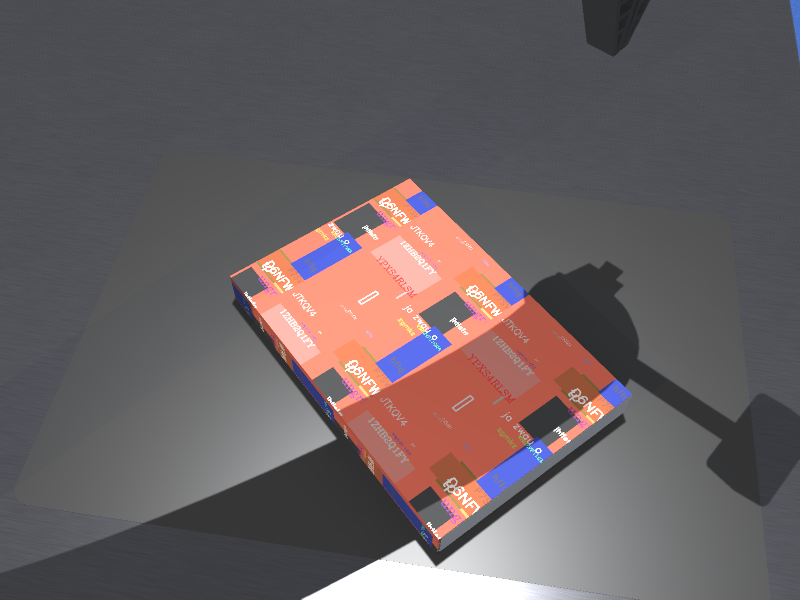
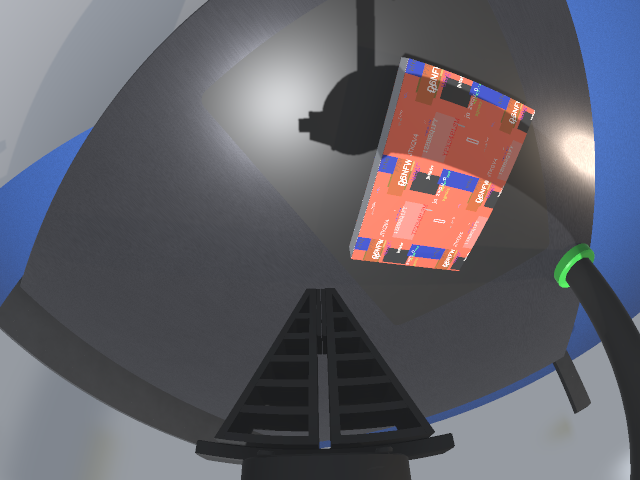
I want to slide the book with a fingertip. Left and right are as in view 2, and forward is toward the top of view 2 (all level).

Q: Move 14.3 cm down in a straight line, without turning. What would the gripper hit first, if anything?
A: Nothing
